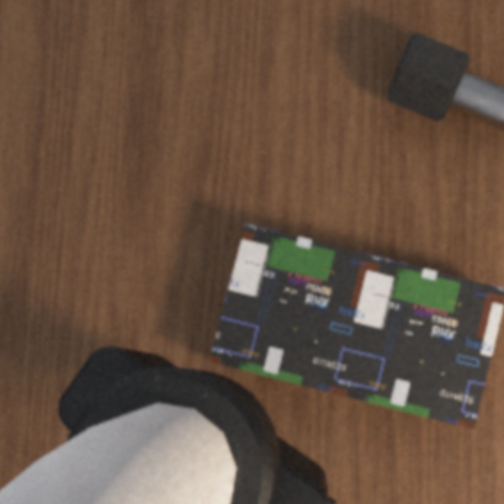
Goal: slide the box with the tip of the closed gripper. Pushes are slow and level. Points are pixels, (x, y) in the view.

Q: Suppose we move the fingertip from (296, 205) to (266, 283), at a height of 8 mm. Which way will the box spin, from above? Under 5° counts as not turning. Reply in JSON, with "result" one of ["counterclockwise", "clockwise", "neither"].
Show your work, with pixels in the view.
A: In the view, it goes mostly down.
The center of mass is at (356, 327).
The push's line passes left of the center of mass.
Pushing down, left of the center of mass, turns it counterclockwise.
Answer: {"result": "counterclockwise"}
